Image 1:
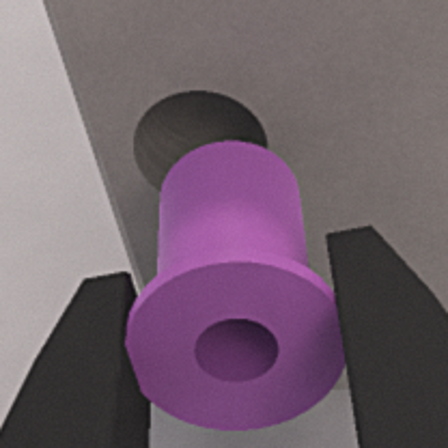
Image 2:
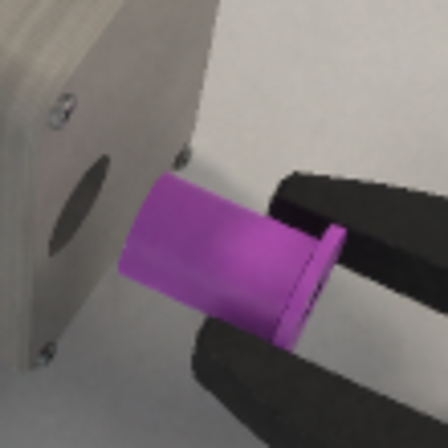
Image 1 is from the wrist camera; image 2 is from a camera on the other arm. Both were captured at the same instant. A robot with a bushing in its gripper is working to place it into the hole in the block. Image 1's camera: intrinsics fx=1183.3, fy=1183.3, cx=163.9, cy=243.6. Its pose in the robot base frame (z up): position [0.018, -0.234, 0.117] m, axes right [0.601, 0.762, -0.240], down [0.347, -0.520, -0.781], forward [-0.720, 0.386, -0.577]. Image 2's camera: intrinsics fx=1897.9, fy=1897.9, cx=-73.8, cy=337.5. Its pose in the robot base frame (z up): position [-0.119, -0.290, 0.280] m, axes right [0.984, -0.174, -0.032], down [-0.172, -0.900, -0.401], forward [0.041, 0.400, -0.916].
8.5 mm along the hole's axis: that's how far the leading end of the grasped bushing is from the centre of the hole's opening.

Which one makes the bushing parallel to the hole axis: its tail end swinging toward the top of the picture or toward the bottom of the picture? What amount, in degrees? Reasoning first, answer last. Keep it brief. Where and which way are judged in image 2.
Tip at (143, 223)
20 mm back along its center line: (273, 283)
If it were straight, that would be at (268, 293)
The difference has a component of 11.5 px toward the top of the picture
At about 7.3 px/mm, that's 11.5 / 7.3 = 1.6 mm
Its tail end leans asin(1.6 / 20) = 5° that way, so its tip points toward the bottom of the picture
Final answer: 5 degrees down

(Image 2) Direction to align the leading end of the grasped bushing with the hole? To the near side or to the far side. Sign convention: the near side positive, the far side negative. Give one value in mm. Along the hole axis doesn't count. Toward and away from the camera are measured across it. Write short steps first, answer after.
Image 2: tip at (143, 223), hole at (78, 205)
Image 1: tip at (229, 201), hole at (200, 149)
Let g be the gap along the axis, d the offset away from image 2's camera, and s the offset downward in image 2
s ≈ -2.3 mm
In image 2 it looks 9.1 mm out along the axis: 0.98 g + 0.21 d = 9.1
In image 1 it looks 4.0 mm across the axis (right is positive): 0.7 d - 0.72 s = 4.0
Solving: g = 8.6 mm, d = 3.3 mm
Final answer: 3.3

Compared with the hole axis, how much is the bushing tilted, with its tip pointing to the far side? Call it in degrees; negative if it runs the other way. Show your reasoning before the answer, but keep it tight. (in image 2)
If it were straight, the bushing would be seen about 80° from end-on
It's seen about 81° from end-on
Its tail end leans 81 - 80 = 1° to the far side, so its tip points to the near side
Final answer: -1

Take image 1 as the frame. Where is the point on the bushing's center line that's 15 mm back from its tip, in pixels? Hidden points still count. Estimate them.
(233, 281)

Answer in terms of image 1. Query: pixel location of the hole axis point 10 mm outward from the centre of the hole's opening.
(194, 198)

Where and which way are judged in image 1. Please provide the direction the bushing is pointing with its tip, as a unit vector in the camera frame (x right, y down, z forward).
[0.02, -0.59, 0.81]

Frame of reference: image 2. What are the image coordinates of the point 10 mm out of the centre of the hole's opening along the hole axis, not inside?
(140, 240)

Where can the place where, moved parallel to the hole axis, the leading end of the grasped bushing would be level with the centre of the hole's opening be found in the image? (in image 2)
(91, 193)

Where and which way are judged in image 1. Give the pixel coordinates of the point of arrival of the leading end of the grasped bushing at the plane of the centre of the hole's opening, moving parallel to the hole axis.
(233, 159)

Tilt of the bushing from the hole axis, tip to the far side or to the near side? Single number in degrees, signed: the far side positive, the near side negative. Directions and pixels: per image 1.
2

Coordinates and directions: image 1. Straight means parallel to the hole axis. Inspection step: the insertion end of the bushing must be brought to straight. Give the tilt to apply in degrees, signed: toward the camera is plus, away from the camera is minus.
2°

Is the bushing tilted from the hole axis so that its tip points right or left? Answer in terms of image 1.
left

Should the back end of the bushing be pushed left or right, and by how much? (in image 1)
Left, 4°
